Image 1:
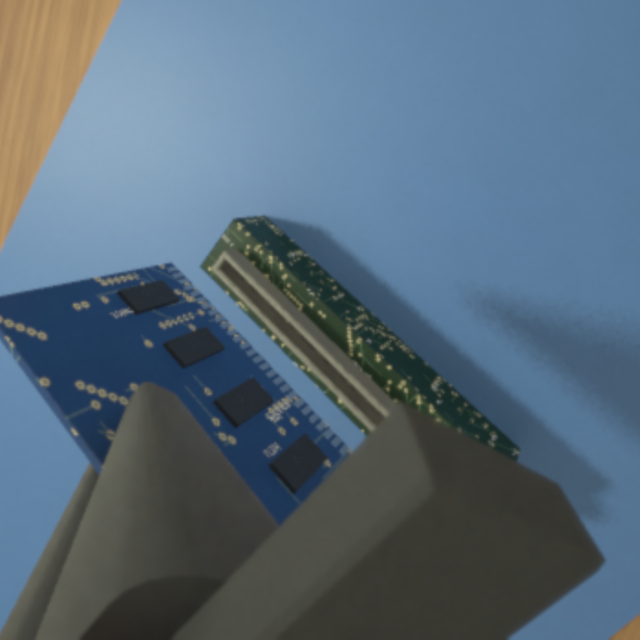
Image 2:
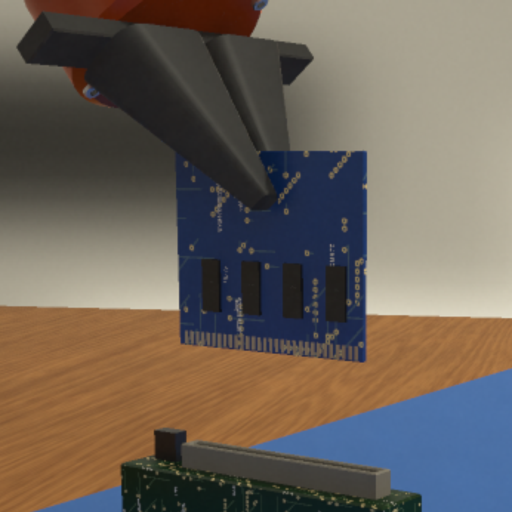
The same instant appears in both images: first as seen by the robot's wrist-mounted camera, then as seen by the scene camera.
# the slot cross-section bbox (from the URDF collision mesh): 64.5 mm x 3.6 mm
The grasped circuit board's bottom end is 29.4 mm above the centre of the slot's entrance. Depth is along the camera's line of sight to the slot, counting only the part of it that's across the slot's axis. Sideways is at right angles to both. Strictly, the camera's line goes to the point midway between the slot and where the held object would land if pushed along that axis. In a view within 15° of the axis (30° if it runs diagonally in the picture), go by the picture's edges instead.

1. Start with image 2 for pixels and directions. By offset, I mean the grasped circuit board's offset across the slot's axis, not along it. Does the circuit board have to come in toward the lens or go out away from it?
out

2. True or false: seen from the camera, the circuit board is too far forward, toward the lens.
True

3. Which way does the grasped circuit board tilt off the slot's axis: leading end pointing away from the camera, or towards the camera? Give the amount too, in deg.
0°
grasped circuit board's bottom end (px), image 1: [264, 363]
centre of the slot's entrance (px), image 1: [306, 348]
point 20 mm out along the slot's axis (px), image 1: [271, 369]
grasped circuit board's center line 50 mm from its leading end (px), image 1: [107, 452]
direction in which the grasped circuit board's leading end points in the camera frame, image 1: [0.53, -0.03, 0.85]
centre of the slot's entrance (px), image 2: [281, 455]
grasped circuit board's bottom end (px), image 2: [269, 352]
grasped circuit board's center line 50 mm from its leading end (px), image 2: [266, 162]
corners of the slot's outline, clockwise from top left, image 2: [189, 443], [197, 441], [381, 469], [374, 471]
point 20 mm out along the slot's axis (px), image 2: [280, 384]
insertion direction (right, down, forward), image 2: [0.00, 0.98, 0.20]
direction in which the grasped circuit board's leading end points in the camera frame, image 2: [-0.01, 0.98, 0.20]
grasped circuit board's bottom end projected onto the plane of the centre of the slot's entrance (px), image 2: [270, 459]
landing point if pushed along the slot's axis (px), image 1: [316, 334]

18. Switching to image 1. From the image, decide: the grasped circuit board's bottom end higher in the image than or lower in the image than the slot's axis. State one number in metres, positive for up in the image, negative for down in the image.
0.0017
